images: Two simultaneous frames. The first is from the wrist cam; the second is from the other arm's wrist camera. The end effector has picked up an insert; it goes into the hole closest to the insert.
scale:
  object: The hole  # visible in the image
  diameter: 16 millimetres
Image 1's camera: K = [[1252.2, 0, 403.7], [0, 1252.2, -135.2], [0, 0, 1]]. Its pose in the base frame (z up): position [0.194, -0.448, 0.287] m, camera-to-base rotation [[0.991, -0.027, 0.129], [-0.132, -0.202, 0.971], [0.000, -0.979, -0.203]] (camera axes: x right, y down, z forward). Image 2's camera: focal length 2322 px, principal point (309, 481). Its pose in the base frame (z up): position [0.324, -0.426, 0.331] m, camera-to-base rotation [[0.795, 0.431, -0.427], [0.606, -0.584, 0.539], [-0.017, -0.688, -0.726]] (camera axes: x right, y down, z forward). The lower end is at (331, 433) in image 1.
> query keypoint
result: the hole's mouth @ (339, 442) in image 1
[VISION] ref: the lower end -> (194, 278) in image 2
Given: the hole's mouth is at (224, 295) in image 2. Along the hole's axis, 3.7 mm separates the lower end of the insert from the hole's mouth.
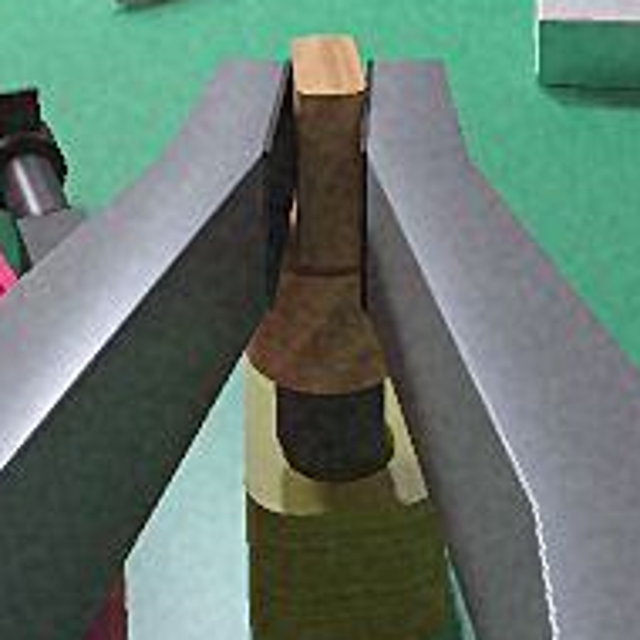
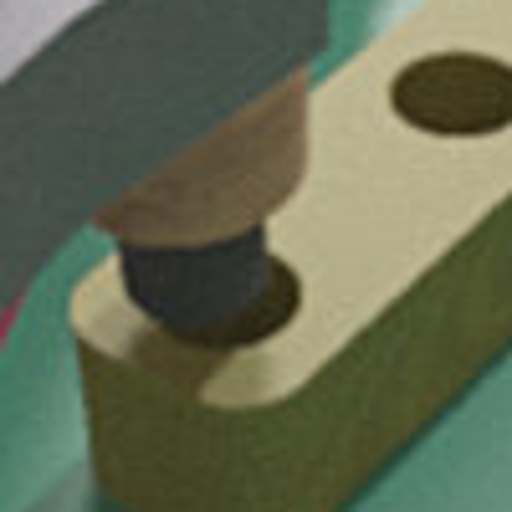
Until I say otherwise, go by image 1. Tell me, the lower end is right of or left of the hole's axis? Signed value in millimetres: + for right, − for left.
-1.2

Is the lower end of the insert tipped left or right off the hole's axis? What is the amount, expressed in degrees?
0.0°

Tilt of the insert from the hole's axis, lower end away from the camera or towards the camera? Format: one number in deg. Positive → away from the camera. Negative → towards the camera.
0.0

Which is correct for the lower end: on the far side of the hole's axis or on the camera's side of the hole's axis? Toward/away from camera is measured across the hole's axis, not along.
Camera's side
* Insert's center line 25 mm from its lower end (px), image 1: (329, 269)
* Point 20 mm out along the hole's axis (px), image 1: (338, 315)
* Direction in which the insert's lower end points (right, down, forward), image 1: [0.00, 0.98, 0.20]
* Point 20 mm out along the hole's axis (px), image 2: (215, 142)
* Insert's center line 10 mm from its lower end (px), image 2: (189, 202)
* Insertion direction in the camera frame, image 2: [0.02, 0.69, 0.73]
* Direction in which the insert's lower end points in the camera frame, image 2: [0.02, 0.69, 0.73]
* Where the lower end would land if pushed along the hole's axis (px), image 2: (196, 305)
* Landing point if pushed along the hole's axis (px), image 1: (331, 457)
